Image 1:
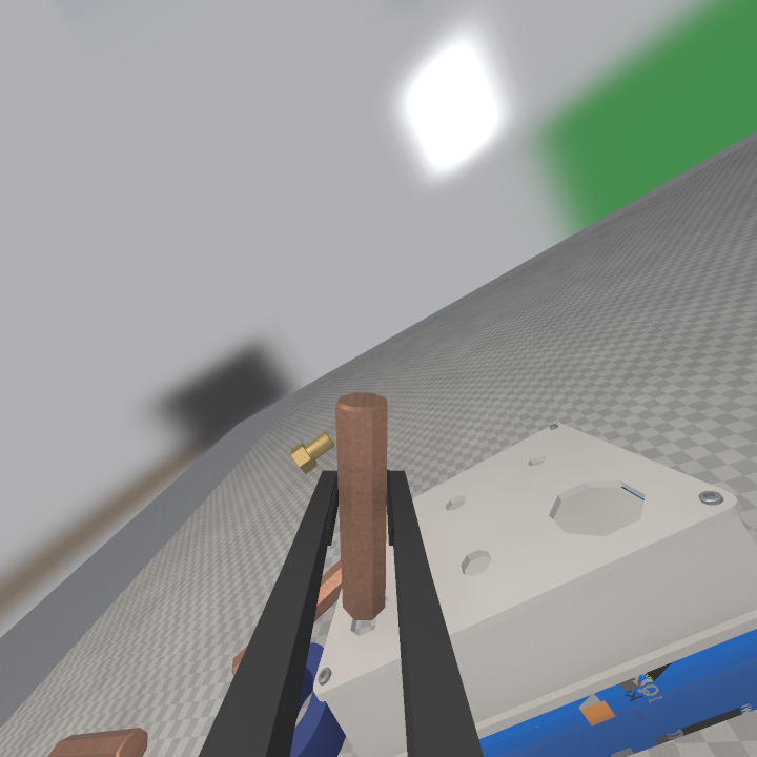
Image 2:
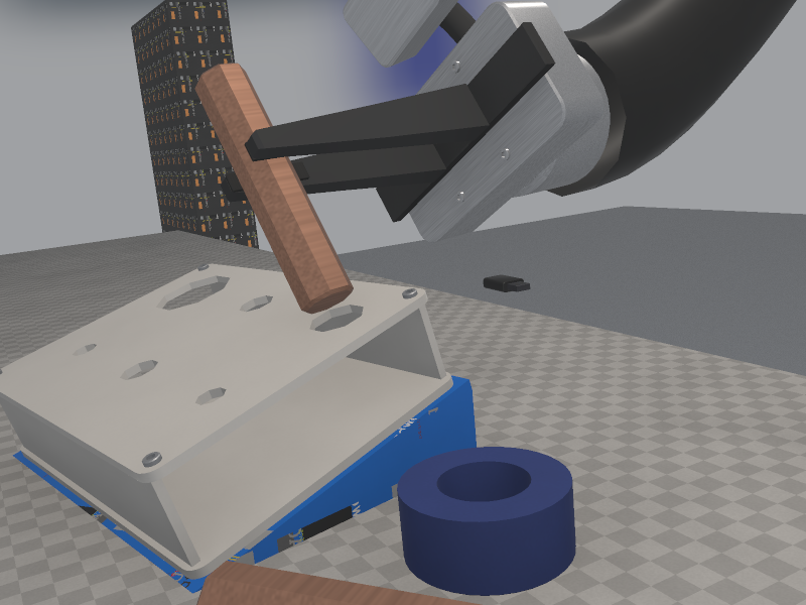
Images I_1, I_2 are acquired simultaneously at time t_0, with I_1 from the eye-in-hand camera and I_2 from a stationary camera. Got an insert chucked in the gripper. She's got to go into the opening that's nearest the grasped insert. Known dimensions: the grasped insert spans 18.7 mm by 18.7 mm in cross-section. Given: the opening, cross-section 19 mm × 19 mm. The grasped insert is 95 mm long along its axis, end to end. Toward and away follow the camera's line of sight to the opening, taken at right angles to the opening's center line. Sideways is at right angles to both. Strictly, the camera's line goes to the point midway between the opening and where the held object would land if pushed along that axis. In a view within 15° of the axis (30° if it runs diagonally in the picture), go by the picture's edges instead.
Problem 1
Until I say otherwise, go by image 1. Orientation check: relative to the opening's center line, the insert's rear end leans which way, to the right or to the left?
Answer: right
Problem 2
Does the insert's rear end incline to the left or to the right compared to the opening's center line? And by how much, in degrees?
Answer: 21° right
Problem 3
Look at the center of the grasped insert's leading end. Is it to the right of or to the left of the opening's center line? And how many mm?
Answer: 0.8 mm right
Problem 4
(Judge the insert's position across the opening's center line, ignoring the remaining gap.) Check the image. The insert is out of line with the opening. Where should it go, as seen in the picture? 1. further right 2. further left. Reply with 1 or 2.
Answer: 2
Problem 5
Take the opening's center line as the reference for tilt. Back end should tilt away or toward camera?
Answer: away
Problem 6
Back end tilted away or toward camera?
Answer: toward
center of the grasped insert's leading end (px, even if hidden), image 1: (364, 600)
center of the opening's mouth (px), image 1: (369, 613)
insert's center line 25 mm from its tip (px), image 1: (363, 555)
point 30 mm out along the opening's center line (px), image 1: (335, 556)
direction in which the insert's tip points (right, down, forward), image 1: [0.00, 0.97, 0.25]
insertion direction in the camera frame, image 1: [0.51, 0.86, 0.00]
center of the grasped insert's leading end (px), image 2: (329, 302)
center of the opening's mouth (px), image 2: (336, 317)
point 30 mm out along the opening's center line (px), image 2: (308, 239)
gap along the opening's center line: 6.2 mm
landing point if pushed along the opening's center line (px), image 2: (334, 317)
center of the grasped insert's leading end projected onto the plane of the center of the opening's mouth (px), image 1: (371, 612)
